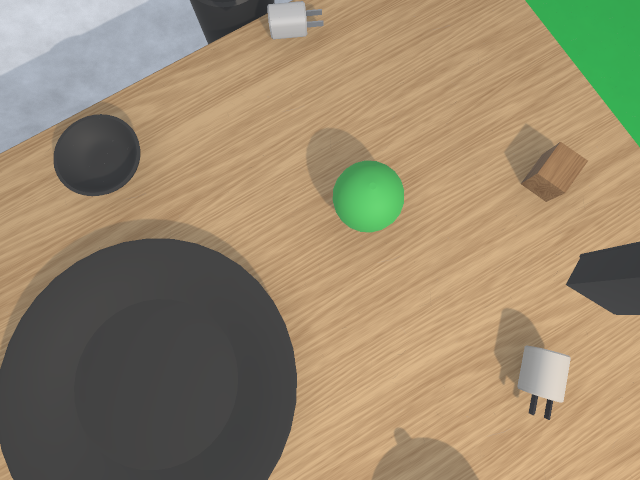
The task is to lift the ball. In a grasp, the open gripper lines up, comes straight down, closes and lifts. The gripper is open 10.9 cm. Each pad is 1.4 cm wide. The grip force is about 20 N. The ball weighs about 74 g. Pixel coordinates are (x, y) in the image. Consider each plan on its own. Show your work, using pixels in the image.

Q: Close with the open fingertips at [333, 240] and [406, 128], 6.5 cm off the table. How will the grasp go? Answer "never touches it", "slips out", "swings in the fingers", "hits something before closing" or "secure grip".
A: Way in: clear.
Between the pads: nothing. They close 0.4 cm short of it.
Answer: never touches it

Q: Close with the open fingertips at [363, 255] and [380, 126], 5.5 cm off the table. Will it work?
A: Way in: clear.
The fingers overlap it by 0.7 cm from their tips.
They meet a corner or a slope.
That's too steep for friction to hold.
Answer: No

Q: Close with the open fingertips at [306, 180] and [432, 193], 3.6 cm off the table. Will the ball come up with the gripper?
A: Way in: clear.
The fingers overlap it by 2.6 cm from their tips.
Width at the pads: 6.0 cm
Once gripped, the pads press on it about 10° from head-on.
Weight: about 74 g
Center of mass: [368, 196], 0.7 cm horizontally from the middle of where it's gripped
The pads can hold that.
Answer: Yes.

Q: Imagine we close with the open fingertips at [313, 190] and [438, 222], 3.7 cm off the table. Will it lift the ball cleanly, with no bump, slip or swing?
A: Way in: clear.
The fingers overlap it by 2.4 cm from their tips.
Width at the pads: 5.9 cm
Once gripped, the pads press on it about 15° from head-on.
Weight: about 74 g
Center of mass: [368, 196], 0.8 cm horizontally from the middle of where it's gripped
The pads can hold that.
Answer: Yes

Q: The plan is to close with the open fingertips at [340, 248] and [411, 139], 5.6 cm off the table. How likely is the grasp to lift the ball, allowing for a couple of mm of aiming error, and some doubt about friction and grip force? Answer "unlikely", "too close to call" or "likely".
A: Way in: clear.
The fingers overlap it by 0.6 cm from their tips.
They meet a corner or a slope.
That's too steep for friction to hold.
Answer: unlikely

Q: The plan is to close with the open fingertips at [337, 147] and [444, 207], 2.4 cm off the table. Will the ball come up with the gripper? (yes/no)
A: Way in: clear.
The fingers overlap it by 2.9 cm from their tips.
They only catch its edge, so the first finger pushes it aside.
Answer: no
